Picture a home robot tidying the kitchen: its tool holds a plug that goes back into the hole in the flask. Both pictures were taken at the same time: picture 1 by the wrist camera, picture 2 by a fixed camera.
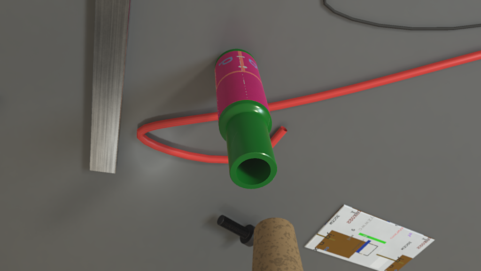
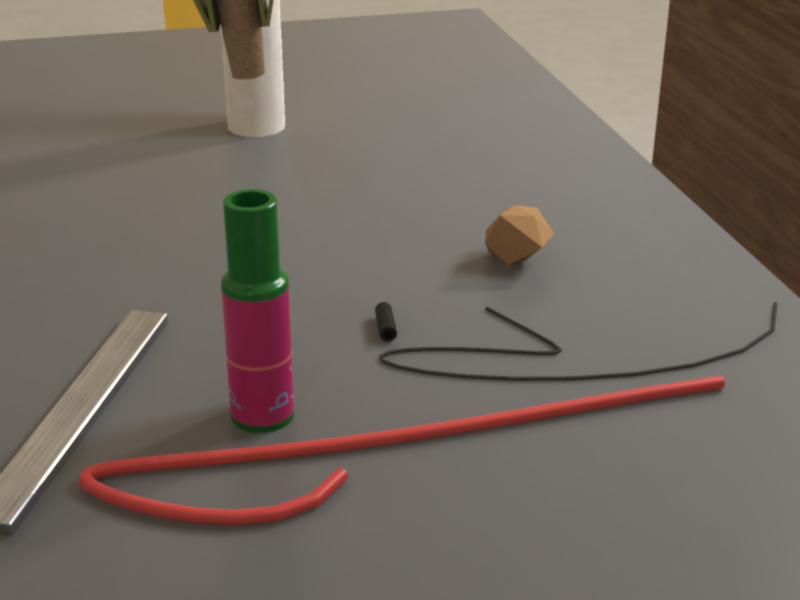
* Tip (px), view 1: [274, 231]
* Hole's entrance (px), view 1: [253, 171]
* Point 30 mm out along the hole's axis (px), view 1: [261, 219]
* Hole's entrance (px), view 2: [249, 199]
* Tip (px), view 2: [248, 74]
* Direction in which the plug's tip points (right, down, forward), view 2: [0.09, 0.87, 0.49]
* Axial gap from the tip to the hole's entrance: 50.4 mm
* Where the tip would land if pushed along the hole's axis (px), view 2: [254, 184]
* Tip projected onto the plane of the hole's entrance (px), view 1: [256, 144]
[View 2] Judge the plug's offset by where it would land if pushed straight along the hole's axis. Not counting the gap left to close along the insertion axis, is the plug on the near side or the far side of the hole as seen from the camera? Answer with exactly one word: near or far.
far
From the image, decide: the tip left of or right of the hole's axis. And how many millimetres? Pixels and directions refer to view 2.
2.5 mm right
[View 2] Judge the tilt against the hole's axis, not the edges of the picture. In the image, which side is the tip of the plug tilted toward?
Right
